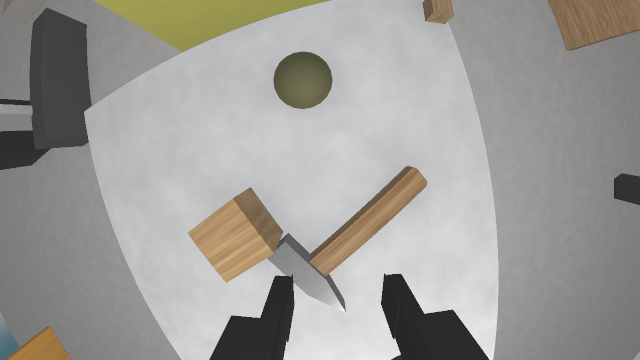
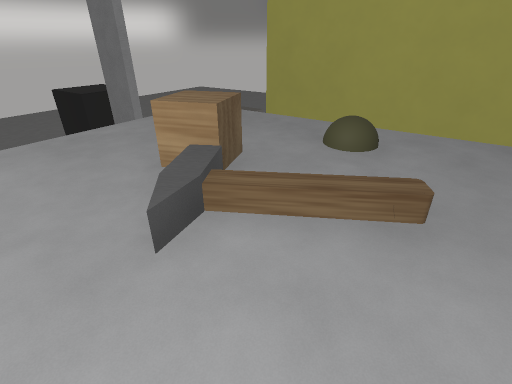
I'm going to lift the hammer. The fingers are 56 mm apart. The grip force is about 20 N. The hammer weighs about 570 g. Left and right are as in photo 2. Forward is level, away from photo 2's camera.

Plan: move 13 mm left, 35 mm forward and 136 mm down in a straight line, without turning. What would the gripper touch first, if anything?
The cube
